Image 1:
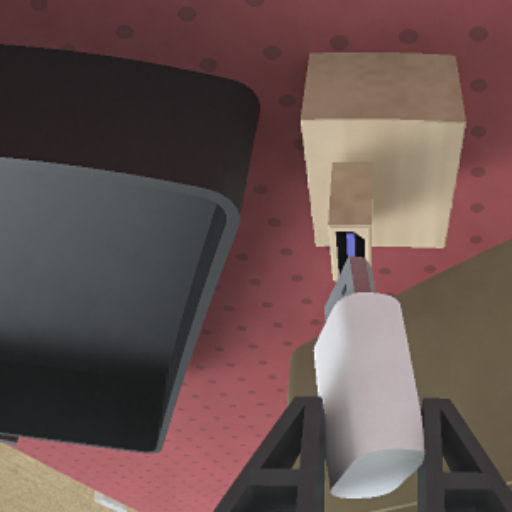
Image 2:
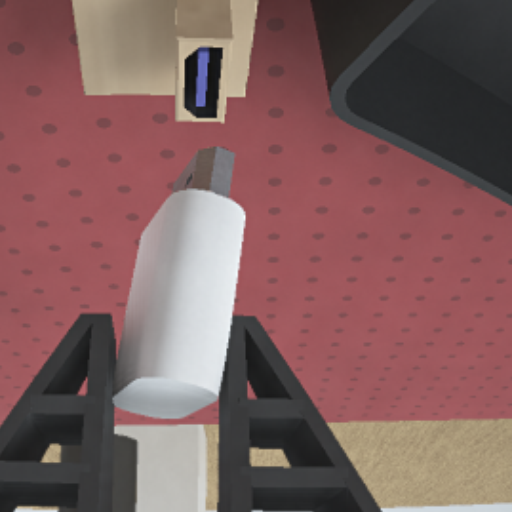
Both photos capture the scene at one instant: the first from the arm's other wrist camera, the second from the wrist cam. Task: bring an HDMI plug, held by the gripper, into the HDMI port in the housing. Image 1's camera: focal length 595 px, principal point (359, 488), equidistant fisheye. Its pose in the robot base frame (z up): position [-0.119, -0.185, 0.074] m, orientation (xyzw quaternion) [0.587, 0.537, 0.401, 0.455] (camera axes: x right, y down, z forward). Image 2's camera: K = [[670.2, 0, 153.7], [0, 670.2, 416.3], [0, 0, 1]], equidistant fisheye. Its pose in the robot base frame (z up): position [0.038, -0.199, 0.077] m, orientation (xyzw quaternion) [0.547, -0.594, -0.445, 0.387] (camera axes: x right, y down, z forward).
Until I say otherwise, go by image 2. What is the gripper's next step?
Tilt the HDMI plug's tail end 8.3° right and 3.3° towards the camera, pivoting on its tip. Roll it 19.7° counterclockwise, as seen from its tail end. Shift the HDMI plug 7 mm towards the camera. Then slide it straight in.
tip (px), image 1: (348, 283)
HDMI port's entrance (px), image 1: (351, 256)
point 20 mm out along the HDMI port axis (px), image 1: (348, 349)
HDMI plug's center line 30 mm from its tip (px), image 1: (372, 449)
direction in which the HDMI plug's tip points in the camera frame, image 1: [-0.12, -0.94, 0.33]
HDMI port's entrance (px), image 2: (202, 84)
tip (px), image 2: (200, 171)
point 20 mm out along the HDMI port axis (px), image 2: (203, 192)
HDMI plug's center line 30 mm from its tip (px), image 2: (166, 368)
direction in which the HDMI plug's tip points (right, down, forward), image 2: [0.17, -0.96, 0.24]
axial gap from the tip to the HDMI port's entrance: 11 mm
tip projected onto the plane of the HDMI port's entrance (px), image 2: (199, 115)
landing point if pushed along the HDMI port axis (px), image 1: (350, 232)
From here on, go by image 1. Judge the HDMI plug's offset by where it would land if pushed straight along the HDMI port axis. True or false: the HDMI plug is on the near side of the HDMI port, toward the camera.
True
